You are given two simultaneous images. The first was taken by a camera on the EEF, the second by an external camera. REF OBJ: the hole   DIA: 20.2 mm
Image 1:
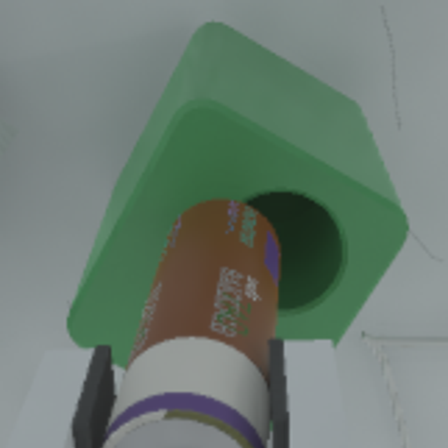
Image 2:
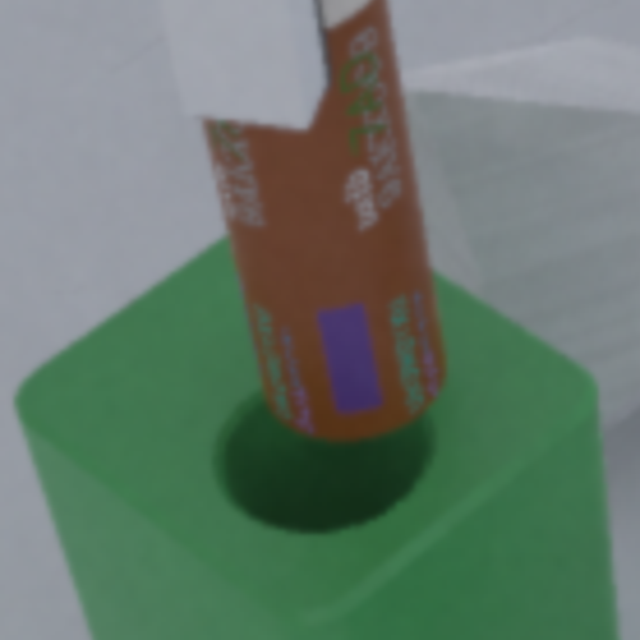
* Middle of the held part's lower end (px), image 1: (223, 253)
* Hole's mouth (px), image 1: (280, 254)
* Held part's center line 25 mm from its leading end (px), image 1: (210, 321)
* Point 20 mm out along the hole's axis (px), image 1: (284, 303)
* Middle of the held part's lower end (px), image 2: (356, 377)
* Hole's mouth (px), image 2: (324, 448)
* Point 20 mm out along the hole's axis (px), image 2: (294, 304)
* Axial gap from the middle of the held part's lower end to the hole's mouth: 0.1 cm
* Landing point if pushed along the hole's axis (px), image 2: (356, 381)
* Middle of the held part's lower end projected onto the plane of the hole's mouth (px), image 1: (223, 251)
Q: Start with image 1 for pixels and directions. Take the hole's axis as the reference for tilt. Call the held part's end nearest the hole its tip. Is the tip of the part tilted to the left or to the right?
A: The tip is tilted to the right.
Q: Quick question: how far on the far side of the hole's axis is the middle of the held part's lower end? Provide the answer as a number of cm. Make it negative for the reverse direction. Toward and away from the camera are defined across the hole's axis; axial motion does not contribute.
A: -0.1
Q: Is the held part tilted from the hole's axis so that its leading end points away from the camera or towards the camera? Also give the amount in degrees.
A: 1.7° towards
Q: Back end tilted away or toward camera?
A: away
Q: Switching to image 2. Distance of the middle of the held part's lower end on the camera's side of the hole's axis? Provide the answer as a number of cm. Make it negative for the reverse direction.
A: -0.8
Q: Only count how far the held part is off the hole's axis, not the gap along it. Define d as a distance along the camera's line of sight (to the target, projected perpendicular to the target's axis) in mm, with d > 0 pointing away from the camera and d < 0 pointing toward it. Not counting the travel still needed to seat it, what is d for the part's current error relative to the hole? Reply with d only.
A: 8
